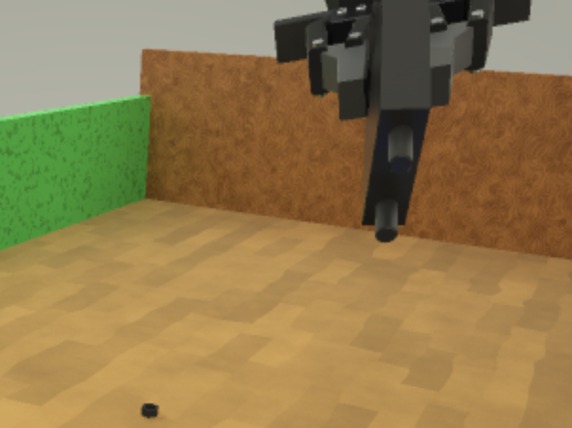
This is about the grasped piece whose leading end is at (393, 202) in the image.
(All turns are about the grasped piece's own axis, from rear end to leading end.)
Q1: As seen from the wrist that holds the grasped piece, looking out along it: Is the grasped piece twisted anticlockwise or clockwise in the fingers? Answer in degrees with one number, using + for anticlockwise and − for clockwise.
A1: 9.0

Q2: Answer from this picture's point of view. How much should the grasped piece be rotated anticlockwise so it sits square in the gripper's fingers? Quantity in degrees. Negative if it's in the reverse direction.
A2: 9.0
